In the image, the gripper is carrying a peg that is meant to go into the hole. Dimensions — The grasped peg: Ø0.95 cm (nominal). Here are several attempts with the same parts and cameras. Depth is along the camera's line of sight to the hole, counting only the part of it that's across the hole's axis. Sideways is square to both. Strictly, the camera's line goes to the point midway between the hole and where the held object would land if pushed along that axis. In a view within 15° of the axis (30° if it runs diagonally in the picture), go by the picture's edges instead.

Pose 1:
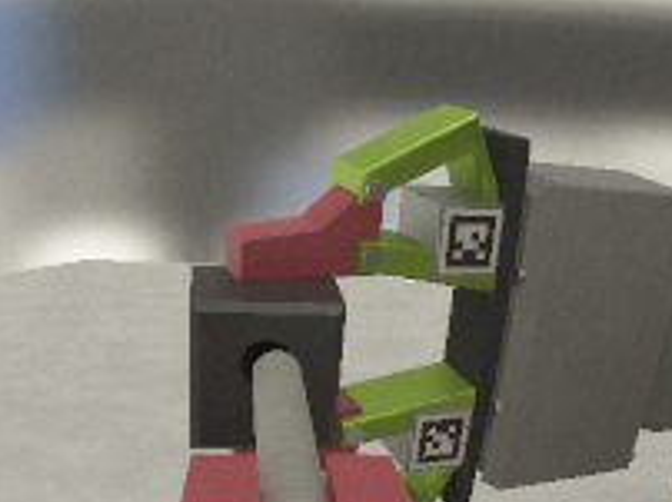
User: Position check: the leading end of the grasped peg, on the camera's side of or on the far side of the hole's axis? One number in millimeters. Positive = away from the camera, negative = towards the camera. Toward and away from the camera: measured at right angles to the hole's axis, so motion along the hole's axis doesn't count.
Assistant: 0.8

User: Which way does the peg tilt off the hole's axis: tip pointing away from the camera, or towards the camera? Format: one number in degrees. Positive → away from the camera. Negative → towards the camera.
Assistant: 3

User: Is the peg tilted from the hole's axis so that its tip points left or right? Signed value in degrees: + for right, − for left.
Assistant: 1

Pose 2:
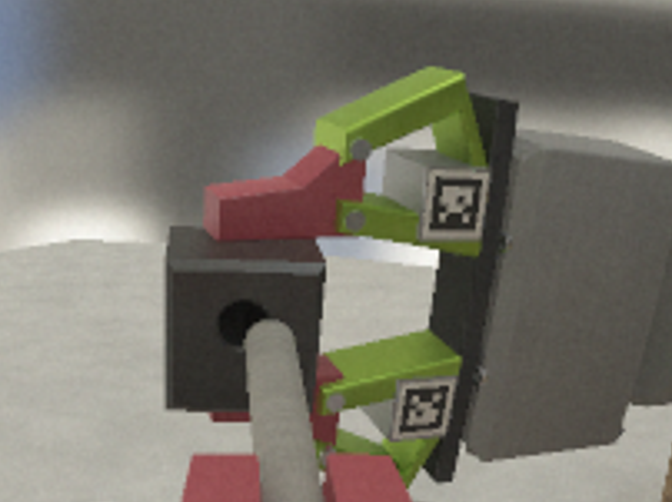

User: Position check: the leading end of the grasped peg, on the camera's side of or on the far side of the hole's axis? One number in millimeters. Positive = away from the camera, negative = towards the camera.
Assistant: 3.1

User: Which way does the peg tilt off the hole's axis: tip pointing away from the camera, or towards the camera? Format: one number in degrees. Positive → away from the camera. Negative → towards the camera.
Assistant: -4

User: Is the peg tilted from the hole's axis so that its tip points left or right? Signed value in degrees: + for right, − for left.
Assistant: 1

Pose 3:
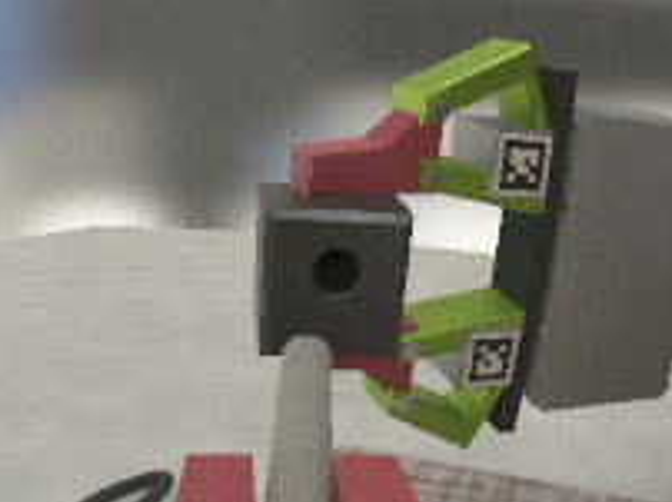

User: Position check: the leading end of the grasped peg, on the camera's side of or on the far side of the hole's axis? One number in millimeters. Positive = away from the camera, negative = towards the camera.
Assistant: 8.9

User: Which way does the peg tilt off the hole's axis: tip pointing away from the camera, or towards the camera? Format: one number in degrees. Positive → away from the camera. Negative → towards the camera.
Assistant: 3

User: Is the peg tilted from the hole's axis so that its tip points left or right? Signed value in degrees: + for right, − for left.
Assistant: 7

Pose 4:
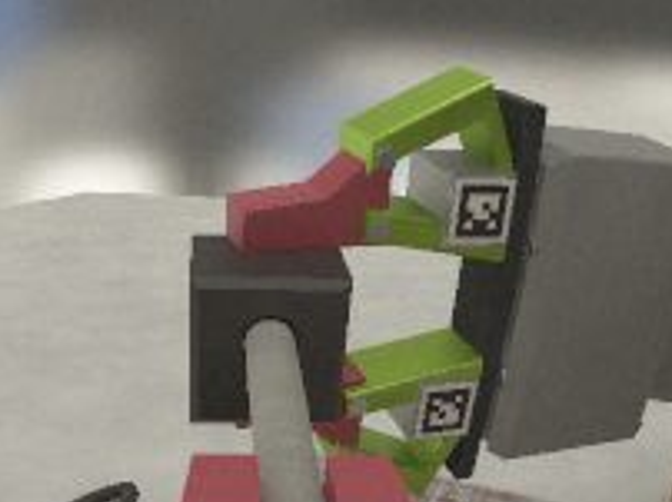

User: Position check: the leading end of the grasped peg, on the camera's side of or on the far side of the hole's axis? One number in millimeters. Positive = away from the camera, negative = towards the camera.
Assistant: 0.0

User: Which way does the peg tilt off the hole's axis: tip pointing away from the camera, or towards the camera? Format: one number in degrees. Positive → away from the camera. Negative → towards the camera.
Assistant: 0

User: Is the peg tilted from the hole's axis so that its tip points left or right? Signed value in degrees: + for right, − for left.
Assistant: 0

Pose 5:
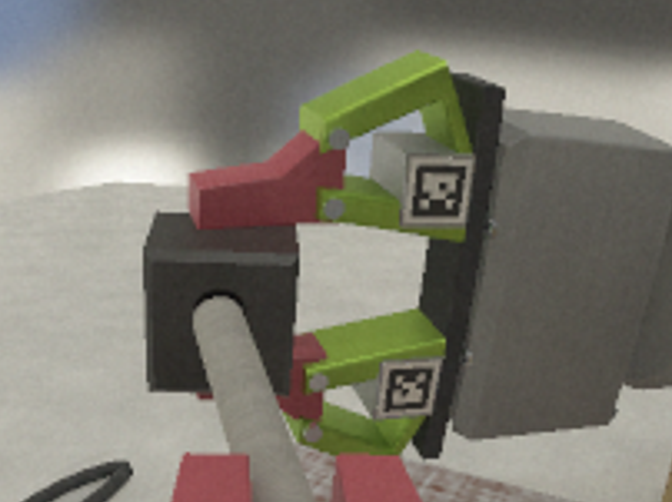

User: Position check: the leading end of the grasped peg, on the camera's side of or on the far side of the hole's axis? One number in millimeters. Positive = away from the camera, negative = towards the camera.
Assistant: -3.6

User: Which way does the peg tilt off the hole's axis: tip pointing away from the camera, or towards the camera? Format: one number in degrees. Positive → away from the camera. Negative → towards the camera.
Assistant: -5

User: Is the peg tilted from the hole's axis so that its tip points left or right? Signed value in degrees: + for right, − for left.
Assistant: -13

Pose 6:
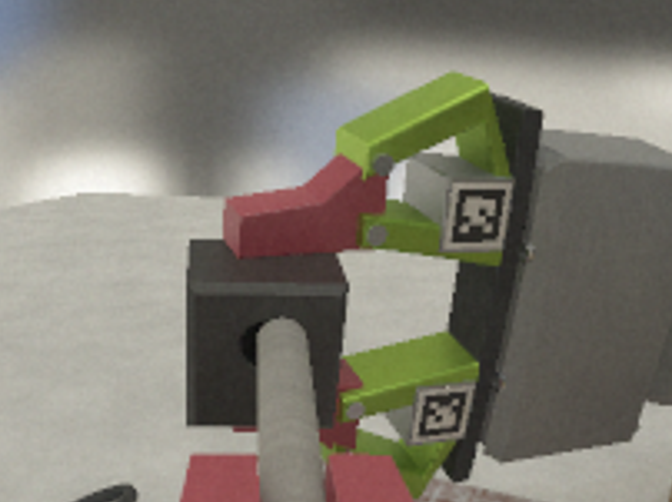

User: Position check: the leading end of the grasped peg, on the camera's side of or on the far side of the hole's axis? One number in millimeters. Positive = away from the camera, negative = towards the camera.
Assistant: -1.2

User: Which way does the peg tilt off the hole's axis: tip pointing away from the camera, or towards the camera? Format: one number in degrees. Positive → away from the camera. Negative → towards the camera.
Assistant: 0

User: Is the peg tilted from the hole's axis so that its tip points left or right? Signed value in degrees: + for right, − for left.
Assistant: 2
